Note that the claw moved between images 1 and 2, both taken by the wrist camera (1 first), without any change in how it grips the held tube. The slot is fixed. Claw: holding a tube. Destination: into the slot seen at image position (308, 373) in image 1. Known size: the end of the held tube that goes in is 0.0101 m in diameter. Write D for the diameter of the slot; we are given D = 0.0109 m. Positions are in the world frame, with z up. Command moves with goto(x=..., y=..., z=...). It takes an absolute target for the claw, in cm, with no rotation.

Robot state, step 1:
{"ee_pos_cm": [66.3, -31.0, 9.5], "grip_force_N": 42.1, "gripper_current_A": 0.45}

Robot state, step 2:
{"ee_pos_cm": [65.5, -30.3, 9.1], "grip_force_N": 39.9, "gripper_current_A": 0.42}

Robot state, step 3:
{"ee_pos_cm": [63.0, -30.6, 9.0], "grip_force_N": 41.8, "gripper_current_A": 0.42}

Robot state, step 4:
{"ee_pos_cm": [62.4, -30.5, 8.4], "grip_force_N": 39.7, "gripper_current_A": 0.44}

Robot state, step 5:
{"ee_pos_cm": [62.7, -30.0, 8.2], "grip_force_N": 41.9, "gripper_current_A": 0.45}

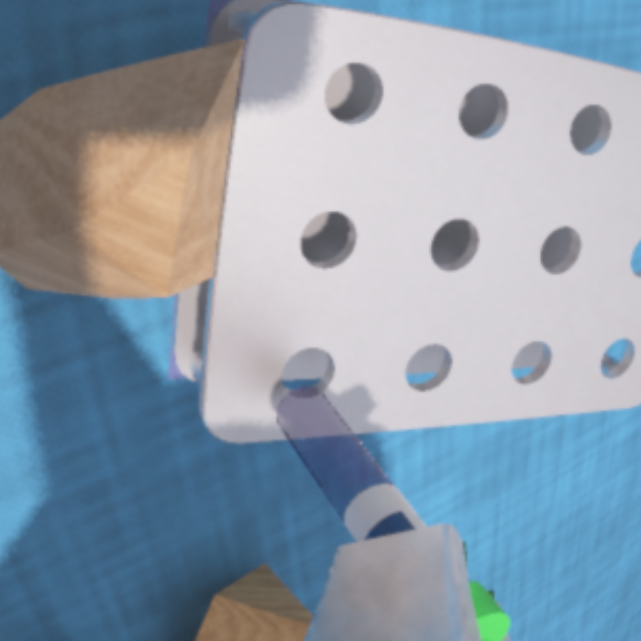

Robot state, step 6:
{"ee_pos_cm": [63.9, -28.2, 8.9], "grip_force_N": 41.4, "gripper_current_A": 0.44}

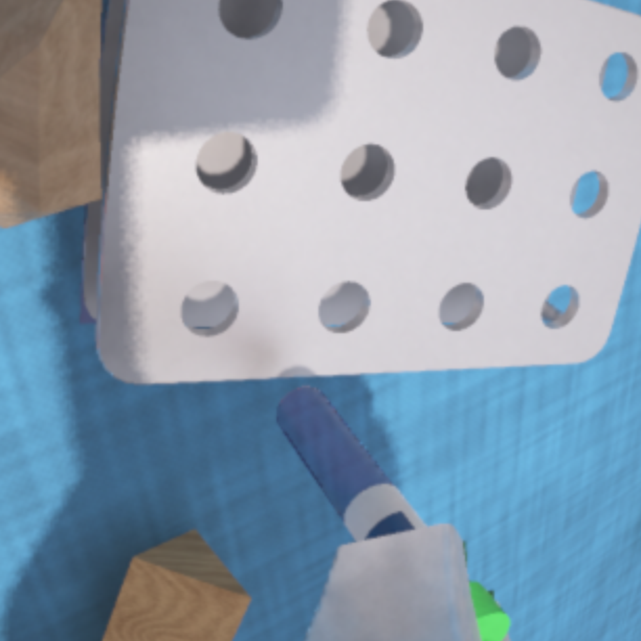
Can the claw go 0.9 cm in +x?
goto(x=64.8, y=-28.2, z=8.9)
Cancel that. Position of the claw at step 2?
[65.5, -30.3, 9.1]
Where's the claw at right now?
[63.9, -28.2, 8.9]
